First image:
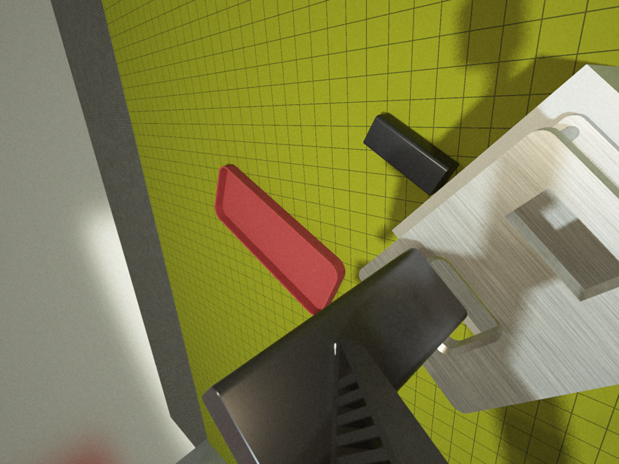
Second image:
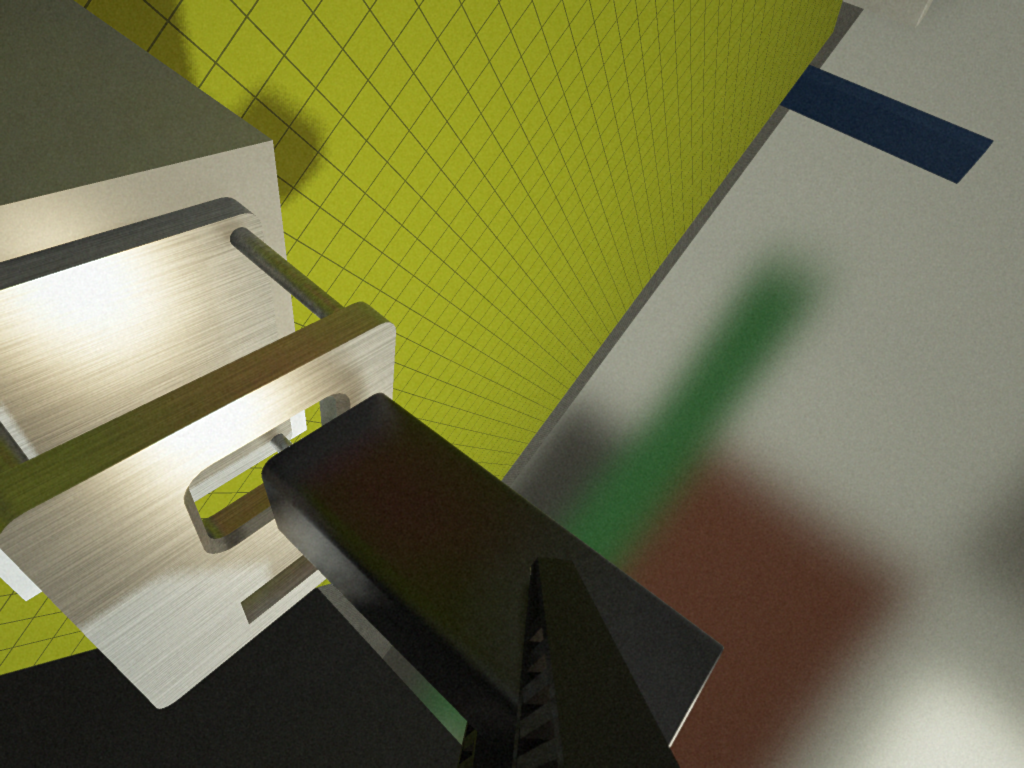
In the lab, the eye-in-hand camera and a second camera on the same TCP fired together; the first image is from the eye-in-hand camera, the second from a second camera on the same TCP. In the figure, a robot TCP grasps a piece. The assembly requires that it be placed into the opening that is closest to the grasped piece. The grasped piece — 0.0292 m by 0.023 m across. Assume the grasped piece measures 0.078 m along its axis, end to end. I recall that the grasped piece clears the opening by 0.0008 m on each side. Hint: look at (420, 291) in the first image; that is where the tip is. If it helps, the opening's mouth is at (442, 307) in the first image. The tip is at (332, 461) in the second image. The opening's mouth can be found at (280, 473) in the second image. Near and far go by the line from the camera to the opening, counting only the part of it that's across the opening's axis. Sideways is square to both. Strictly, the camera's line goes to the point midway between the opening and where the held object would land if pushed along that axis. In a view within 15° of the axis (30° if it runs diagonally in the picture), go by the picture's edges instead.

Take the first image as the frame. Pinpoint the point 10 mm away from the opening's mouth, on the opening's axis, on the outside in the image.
(430, 320)
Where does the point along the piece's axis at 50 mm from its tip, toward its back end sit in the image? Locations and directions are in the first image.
(321, 375)
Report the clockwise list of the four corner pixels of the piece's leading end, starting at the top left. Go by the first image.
(379, 270), (414, 244), (471, 315), (426, 333)
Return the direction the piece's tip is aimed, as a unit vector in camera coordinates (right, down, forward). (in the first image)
[0.73, -0.37, 0.57]
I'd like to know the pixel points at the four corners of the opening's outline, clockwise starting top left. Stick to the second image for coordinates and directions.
(190, 484), (341, 394), (344, 464), (217, 552)
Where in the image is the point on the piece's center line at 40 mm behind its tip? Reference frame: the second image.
(475, 584)
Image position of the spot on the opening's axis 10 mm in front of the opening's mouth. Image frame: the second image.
(311, 505)
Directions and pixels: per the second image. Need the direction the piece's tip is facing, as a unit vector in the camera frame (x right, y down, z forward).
[-0.76, -0.49, 0.42]
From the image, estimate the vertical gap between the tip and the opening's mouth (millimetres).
4 mm
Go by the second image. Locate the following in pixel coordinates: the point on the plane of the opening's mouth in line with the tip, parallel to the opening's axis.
(319, 448)
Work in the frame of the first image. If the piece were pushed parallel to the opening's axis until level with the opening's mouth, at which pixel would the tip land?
(426, 286)
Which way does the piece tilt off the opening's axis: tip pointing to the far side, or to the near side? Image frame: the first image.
near side
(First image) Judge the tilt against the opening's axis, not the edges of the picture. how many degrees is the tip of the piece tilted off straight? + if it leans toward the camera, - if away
+7°
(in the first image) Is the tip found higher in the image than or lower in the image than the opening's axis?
higher
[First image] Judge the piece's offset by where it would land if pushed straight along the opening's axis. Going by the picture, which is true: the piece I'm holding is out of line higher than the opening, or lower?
higher
